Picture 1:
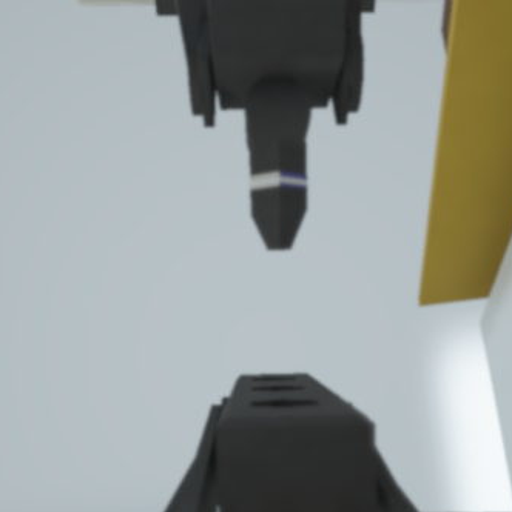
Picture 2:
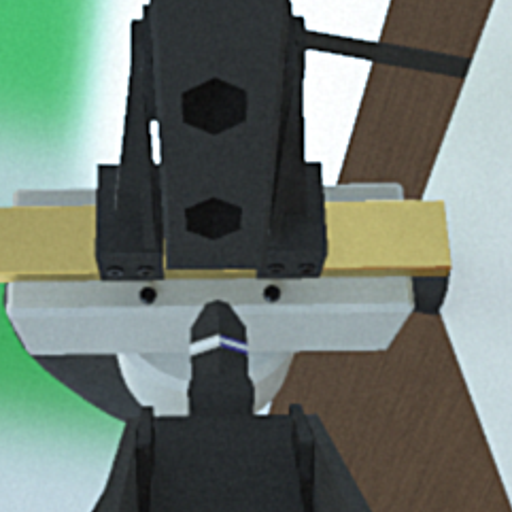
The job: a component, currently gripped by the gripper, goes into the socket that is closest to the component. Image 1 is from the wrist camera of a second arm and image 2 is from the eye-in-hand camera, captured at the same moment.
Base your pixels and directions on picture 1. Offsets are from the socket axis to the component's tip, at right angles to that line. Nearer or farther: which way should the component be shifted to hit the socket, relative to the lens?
Nearer

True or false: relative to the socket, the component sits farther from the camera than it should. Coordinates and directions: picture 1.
True
